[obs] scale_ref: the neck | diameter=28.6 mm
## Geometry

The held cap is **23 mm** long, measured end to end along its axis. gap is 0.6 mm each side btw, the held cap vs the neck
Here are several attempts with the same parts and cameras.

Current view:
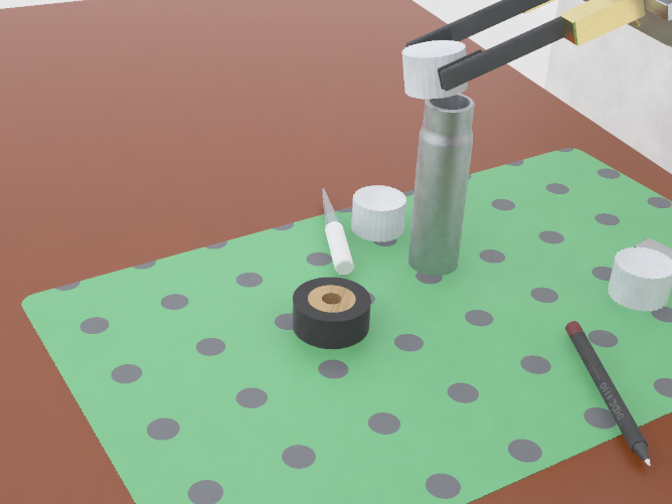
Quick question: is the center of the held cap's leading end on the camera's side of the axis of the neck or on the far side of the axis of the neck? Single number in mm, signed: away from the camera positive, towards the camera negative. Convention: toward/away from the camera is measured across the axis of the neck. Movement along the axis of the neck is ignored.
-5.3

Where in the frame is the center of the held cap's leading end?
(436, 89)

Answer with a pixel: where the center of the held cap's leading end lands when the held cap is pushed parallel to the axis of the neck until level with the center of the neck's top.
(434, 103)

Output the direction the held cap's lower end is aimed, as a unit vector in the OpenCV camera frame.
[0.12, 0.88, 0.45]

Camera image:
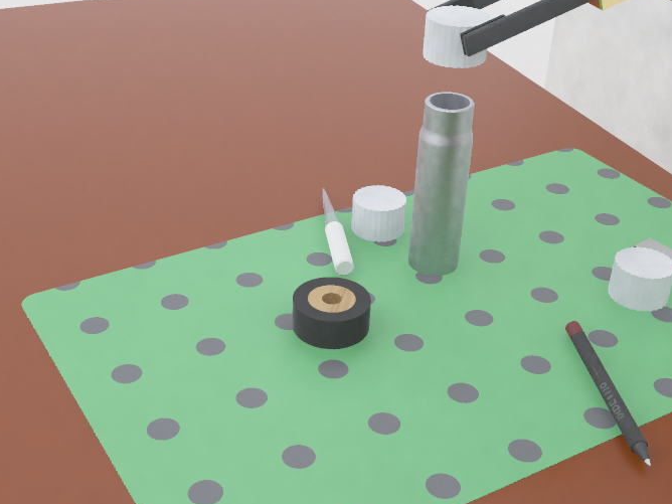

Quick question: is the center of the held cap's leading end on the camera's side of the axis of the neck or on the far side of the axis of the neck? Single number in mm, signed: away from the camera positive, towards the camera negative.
0.0

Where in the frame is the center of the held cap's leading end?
(454, 56)

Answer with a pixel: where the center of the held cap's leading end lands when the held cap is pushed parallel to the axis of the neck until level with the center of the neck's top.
(449, 101)

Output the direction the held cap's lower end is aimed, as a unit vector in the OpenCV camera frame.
[-0.01, 0.84, 0.55]

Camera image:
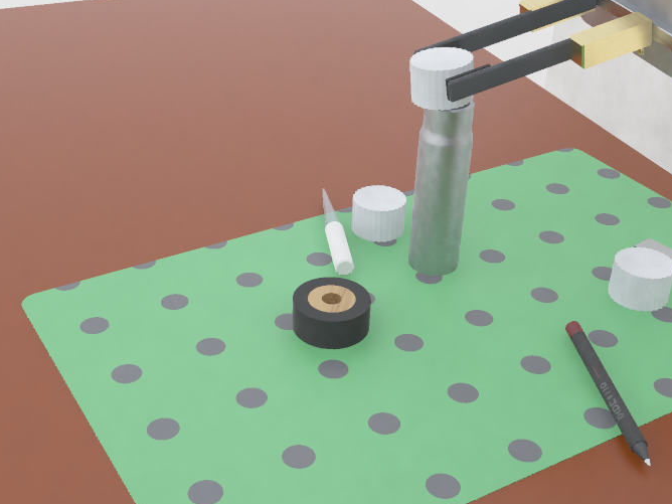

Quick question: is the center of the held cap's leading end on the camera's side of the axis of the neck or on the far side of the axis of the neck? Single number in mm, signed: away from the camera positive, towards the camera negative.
-4.6

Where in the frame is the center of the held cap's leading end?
(442, 97)

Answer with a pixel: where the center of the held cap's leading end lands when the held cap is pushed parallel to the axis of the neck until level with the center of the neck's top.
(441, 103)

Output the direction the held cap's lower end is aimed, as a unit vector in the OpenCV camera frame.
[0.10, 0.84, 0.54]

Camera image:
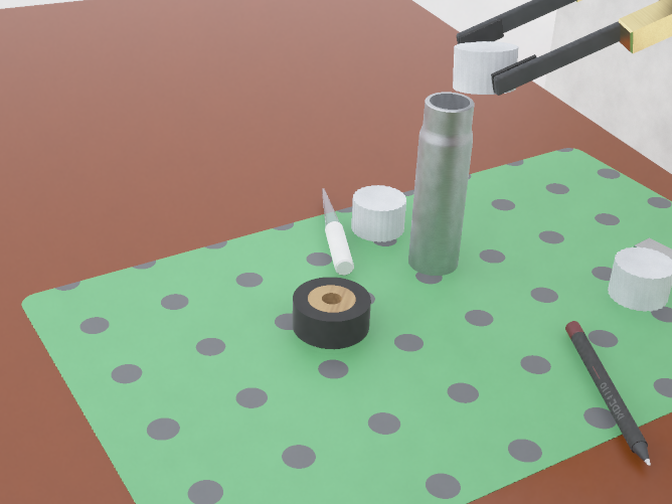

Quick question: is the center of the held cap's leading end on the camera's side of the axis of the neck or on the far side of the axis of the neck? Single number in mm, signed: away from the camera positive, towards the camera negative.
-1.1

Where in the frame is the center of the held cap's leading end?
(484, 88)

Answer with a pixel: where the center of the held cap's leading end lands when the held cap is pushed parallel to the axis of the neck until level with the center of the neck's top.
(482, 104)

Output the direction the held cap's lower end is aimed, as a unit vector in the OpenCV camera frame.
[0.02, 0.93, 0.38]

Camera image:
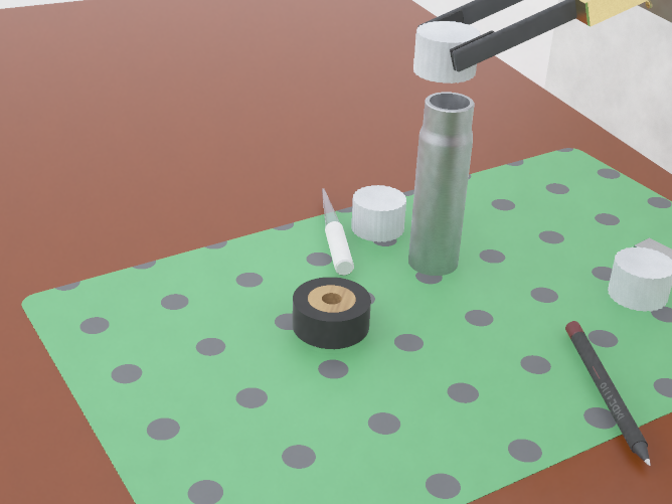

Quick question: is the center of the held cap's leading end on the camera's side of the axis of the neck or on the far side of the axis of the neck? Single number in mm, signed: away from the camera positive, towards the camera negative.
+2.2

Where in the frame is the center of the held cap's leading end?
(444, 71)

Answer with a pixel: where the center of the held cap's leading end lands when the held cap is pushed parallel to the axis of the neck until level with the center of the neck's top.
(441, 99)

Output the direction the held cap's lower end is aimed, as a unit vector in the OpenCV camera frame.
[-0.01, 0.84, 0.55]

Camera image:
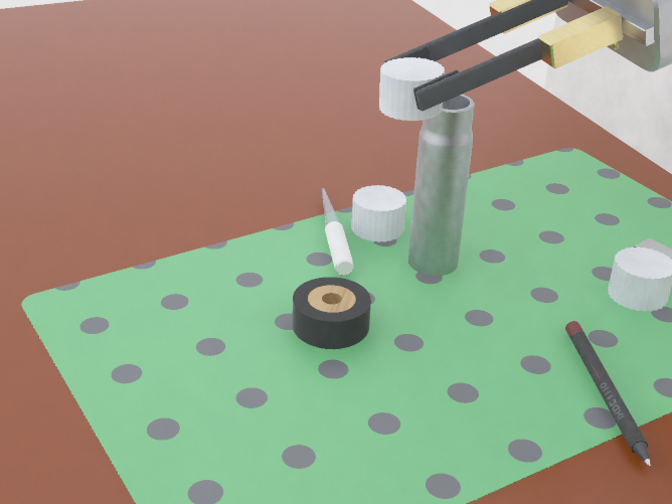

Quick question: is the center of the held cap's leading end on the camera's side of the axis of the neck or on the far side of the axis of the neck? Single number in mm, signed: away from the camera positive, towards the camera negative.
-15.0

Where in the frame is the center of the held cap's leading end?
(410, 108)

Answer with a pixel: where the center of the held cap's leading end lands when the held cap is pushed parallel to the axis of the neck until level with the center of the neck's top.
(410, 109)

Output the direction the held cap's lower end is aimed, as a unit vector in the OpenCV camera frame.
[0.01, 0.84, 0.54]

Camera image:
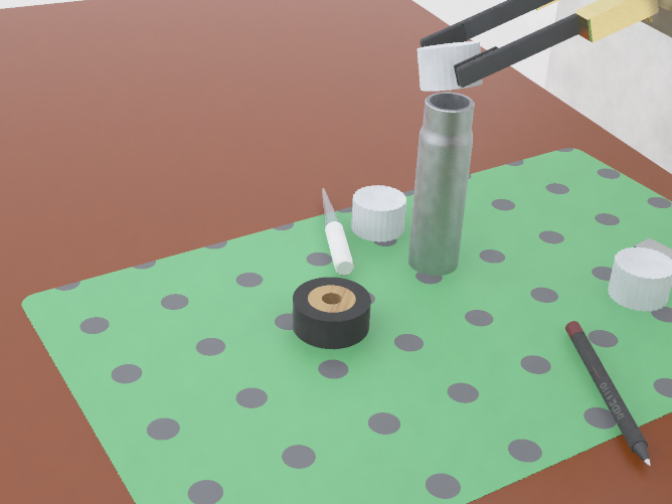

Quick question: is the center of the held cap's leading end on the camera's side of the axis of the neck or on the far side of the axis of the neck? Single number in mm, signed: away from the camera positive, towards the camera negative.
+2.2

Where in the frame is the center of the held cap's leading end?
(451, 86)

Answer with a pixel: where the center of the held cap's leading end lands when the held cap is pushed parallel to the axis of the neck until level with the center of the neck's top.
(449, 99)

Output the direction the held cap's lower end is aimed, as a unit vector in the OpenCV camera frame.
[0.12, 0.96, 0.27]

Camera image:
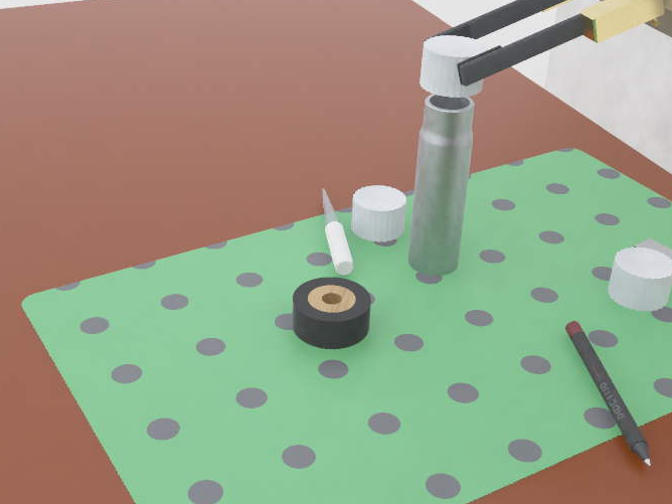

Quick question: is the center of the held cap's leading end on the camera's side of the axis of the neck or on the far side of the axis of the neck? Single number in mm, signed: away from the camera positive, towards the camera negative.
-2.3

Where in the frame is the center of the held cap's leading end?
(450, 85)

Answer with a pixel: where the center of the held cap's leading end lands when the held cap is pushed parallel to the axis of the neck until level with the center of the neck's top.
(449, 102)

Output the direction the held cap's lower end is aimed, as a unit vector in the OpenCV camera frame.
[-0.03, 0.84, 0.54]
